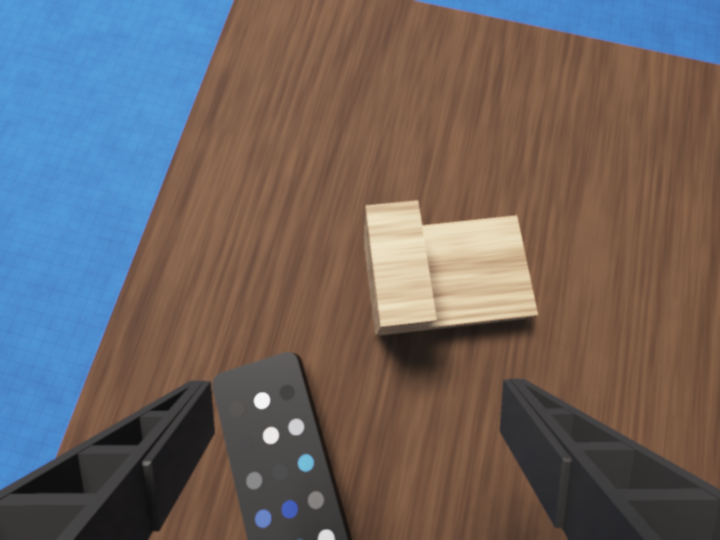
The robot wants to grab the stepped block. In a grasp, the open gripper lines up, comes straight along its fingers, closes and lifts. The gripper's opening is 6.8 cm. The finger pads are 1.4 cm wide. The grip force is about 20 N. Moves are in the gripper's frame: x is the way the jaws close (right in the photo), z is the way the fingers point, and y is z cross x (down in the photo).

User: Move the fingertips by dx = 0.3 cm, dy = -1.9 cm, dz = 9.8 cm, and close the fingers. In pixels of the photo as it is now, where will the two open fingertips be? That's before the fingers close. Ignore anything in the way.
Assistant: (290, 255) and (437, 255)

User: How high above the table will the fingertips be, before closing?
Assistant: 3.5 cm

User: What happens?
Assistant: It's held firmly, and lifts cleanly.

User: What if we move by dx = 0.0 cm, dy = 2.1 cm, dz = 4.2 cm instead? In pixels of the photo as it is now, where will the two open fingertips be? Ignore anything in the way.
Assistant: (259, 398) and (455, 396)

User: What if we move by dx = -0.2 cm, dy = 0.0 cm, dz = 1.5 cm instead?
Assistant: (224, 377) and (473, 375)
